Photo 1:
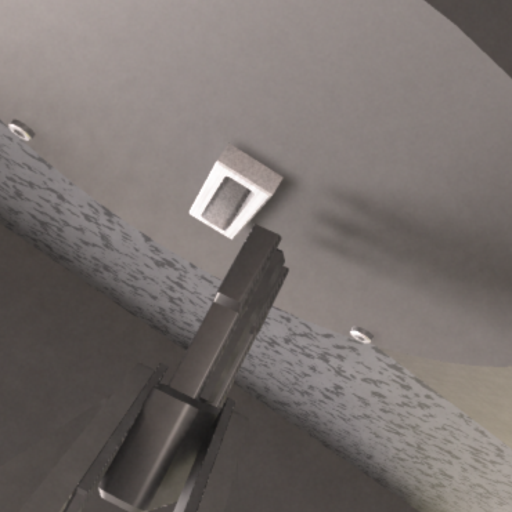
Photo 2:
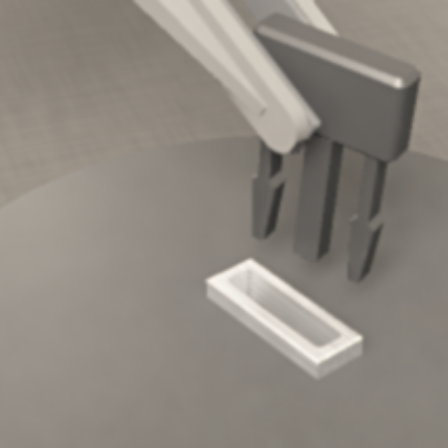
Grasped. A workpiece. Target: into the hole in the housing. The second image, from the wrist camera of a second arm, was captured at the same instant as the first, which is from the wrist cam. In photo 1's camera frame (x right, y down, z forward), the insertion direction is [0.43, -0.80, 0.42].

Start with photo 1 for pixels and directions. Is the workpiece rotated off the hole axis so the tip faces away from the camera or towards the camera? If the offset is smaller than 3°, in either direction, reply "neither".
Towards
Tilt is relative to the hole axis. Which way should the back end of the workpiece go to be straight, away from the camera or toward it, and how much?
Toward the camera, 6 degrees.
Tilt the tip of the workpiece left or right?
Right
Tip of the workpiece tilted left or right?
Left
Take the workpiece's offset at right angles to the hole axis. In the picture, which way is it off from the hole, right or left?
right
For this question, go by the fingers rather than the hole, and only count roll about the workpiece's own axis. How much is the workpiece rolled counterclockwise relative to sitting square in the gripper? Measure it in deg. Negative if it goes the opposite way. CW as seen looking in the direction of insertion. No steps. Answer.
13
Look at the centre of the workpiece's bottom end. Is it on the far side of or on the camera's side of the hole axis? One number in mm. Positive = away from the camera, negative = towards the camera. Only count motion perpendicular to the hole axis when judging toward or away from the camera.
-4.6
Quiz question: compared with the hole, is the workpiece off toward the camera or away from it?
Toward it
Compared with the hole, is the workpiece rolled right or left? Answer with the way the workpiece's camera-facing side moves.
Left
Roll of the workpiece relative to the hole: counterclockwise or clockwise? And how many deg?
19° counterclockwise
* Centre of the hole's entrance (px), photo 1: (225, 206)
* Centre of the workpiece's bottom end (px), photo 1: (273, 249)
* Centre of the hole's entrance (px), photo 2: (282, 306)
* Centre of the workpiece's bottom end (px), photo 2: (310, 253)
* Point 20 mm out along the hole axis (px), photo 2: (280, 218)
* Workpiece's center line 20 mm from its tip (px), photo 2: (321, 167)
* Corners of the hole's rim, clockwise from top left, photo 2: (223, 279), (249, 267), (344, 335), (319, 349)
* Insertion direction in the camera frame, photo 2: [-0.06, 0.82, 0.57]
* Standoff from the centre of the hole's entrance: 4.1 mm
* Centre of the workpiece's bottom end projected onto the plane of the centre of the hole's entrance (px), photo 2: (310, 270)
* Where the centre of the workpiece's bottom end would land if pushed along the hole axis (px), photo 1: (284, 230)
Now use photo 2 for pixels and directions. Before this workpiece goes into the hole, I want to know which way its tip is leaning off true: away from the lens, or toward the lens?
Away from the lens
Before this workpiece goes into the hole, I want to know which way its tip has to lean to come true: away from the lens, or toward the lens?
Toward the lens
